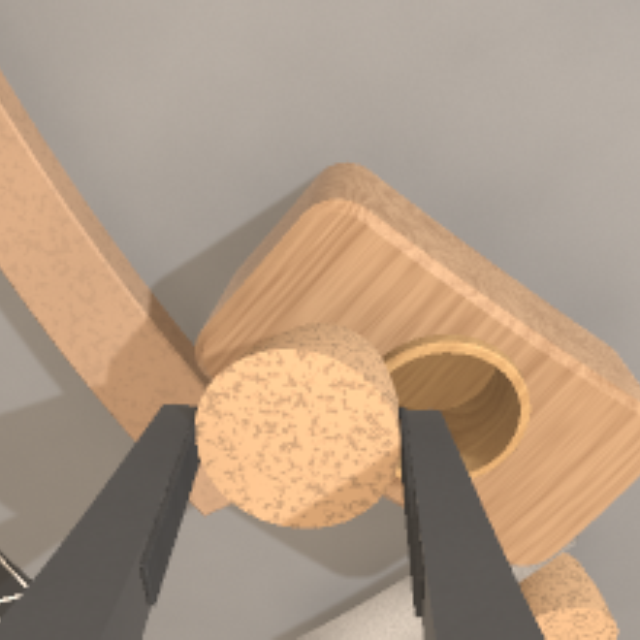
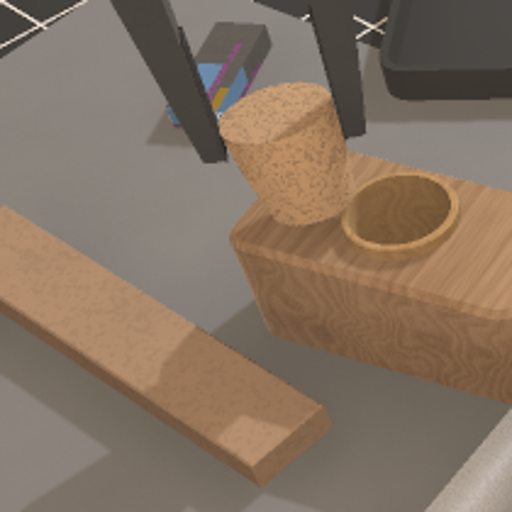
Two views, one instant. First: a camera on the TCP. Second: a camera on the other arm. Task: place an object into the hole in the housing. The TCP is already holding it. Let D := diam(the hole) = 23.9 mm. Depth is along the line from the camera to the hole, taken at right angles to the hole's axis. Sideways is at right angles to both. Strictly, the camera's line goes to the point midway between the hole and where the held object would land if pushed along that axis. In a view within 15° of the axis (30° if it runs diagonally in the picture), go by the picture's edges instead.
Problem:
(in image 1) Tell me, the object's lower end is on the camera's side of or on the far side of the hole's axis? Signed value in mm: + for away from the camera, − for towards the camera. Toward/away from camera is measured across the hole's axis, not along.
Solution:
-7.7
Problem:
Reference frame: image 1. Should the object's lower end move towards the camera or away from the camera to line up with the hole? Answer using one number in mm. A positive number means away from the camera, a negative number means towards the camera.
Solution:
7.7
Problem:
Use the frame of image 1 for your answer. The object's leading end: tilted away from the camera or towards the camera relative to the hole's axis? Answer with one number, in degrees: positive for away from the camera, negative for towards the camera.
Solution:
9
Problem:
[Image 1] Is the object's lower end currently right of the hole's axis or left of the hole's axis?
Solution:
Left
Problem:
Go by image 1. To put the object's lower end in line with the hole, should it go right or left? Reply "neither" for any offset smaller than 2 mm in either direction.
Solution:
Right
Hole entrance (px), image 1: (443, 418)
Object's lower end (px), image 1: (323, 384)
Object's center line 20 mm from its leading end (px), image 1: (299, 433)
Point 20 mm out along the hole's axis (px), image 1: (454, 491)
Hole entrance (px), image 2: (398, 209)
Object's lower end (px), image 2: (313, 200)
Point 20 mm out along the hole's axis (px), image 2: (378, 140)
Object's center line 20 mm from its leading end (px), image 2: (280, 124)
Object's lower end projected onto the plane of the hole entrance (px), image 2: (315, 206)
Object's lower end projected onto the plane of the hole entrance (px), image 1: (324, 379)
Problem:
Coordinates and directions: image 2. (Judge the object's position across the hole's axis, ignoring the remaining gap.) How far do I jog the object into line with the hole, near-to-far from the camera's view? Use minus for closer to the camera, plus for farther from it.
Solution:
-8.4 mm
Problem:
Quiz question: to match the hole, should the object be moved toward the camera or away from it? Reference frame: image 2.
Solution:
Toward it
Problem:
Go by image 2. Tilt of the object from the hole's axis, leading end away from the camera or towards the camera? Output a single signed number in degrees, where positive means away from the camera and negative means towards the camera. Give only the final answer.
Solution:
-9
